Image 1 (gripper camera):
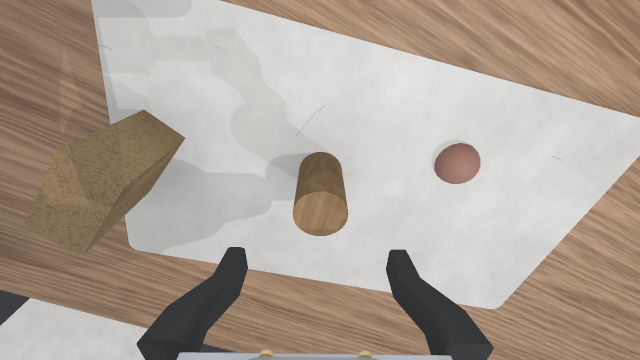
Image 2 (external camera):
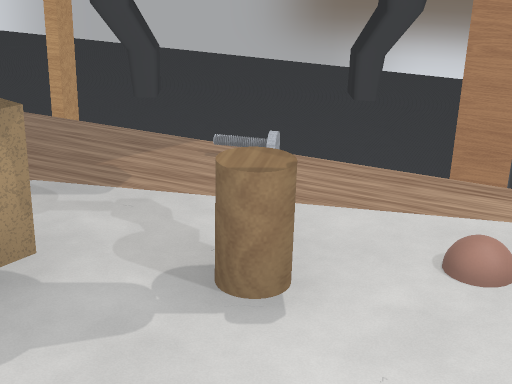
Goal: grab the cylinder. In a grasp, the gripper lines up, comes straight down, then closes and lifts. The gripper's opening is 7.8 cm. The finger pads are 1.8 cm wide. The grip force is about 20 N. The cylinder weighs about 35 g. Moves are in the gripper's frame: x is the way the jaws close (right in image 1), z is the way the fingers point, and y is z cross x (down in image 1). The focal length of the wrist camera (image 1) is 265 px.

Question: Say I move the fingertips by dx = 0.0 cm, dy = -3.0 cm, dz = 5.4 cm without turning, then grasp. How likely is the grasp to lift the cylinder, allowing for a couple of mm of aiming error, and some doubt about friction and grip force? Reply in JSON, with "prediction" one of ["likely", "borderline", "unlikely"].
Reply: {"prediction": "unlikely"}

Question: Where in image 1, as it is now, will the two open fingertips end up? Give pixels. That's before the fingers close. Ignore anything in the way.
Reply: (260, 166) and (376, 168)

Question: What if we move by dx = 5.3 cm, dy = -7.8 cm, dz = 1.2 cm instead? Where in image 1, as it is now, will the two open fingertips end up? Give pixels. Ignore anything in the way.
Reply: (349, 114) and (524, 117)

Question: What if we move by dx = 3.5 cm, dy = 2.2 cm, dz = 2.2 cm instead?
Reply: (311, 258) and (428, 260)

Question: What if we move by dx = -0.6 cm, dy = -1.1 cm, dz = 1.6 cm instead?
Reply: (239, 223) and (373, 225)

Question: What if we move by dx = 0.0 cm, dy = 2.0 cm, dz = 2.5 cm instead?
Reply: (259, 252) and (375, 254)
